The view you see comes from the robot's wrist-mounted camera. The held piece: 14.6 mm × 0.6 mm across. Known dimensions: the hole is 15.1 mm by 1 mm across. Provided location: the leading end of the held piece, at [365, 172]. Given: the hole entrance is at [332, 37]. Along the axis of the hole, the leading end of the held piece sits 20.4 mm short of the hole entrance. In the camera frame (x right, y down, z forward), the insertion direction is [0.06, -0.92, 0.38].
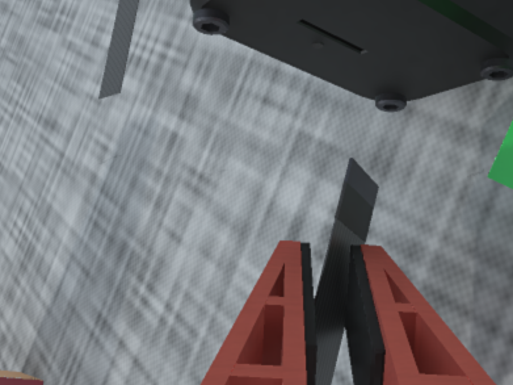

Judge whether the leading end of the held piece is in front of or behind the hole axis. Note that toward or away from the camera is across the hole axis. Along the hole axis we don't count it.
Behind
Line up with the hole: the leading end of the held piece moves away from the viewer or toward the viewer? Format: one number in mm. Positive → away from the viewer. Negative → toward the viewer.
-9.1
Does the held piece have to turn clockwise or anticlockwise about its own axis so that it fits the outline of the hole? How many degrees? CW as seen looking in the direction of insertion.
24.2 degrees anticlockwise
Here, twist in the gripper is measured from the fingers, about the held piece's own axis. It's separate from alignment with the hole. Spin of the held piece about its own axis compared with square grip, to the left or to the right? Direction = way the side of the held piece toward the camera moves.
Left
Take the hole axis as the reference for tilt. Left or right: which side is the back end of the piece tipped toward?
Left
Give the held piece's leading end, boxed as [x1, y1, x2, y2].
[349, 157, 378, 186]
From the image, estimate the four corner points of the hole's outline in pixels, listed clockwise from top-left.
[298, 22], [302, 20], [365, 51], [361, 53]
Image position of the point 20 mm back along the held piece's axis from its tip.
[335, 292]
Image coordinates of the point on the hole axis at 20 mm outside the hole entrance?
[329, 152]
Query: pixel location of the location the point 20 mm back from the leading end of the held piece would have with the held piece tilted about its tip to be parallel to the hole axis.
[363, 296]
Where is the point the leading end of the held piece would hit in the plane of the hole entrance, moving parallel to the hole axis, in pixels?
[366, 61]
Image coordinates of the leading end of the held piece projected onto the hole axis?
[329, 154]
